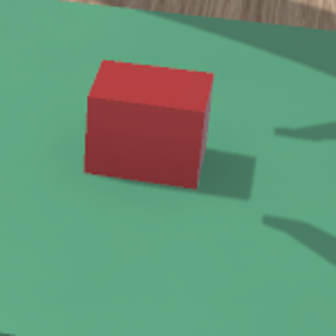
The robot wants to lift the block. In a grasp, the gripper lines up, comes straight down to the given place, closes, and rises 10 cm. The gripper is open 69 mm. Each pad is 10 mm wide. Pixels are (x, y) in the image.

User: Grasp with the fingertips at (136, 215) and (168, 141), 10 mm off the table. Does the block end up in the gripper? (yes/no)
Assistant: no
